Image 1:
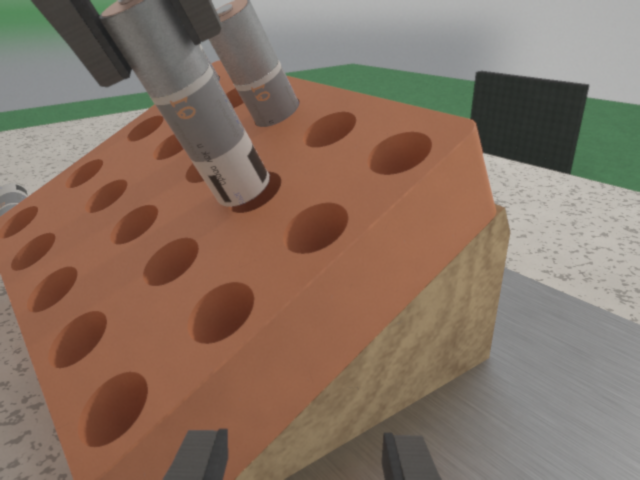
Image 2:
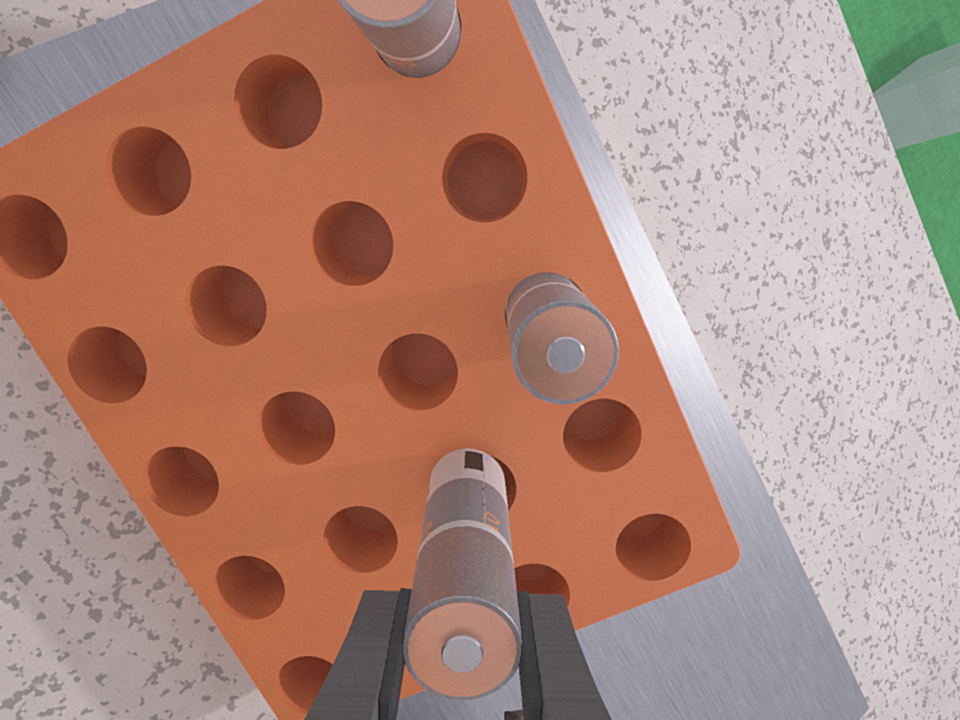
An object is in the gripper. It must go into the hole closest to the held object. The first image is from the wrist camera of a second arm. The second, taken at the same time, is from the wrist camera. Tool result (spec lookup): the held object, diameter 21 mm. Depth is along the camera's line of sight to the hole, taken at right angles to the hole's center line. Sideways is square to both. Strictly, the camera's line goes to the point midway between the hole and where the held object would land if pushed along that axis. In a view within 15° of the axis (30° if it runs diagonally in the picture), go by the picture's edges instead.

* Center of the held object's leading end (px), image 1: (243, 187)
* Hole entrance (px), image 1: (254, 191)
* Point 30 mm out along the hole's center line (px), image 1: (211, 124)
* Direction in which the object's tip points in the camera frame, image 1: [0.36, 0.70, 0.62]
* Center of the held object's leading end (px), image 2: (467, 483)
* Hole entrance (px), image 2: (478, 489)
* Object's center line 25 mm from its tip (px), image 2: (466, 526)
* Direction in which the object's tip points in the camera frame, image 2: [-0.01, -0.23, 0.97]
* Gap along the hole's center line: 1.8 mm
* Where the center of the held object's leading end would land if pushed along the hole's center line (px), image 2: (467, 480)
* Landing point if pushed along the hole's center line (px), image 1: (245, 191)
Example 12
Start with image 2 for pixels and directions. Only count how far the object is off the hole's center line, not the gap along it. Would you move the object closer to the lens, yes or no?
No
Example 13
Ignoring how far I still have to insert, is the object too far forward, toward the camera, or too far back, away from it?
It's too far forward.
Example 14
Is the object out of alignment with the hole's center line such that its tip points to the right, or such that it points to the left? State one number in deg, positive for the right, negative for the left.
-1
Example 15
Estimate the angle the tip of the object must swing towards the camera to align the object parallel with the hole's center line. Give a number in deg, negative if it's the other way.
1
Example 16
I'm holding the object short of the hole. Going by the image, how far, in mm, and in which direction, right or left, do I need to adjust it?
3.2 mm, right
